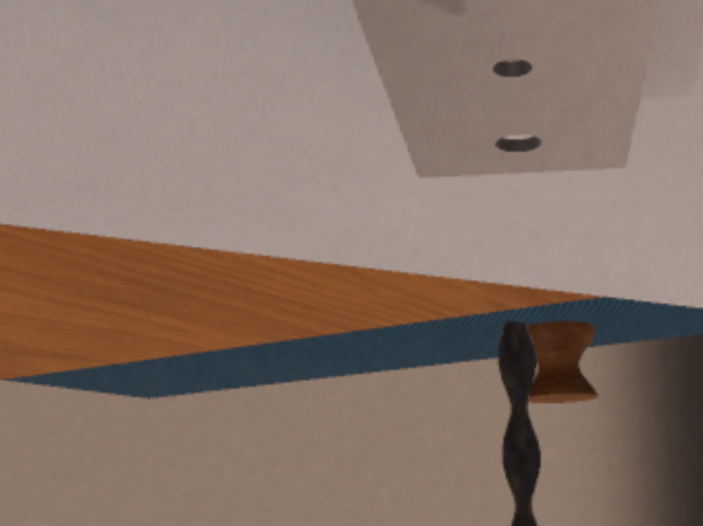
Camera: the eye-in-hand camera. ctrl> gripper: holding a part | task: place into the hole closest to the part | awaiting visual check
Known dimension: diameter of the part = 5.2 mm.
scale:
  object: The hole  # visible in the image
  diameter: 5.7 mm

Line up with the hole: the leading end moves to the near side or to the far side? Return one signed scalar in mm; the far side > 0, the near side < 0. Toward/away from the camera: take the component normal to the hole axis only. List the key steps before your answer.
Leading end at (515, 324), hole at (512, 68)
Gap along the axis ≈ 38.1 mm
Pushed straight in, it lands at (504, 54)
Its miss has a component of 14.2 px to the near side
Scale that way ≈ 3.25 px/mm
Offset = 14.2 / 3.25 = 4.4 mm
Answer: 4.4
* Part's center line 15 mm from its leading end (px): (520, 434)
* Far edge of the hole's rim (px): (512, 77)
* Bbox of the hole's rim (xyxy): [492, 59, 532, 77]
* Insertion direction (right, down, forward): [-0.04, -0.99, 0.11]
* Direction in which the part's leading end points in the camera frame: [-0.04, -0.99, 0.11]
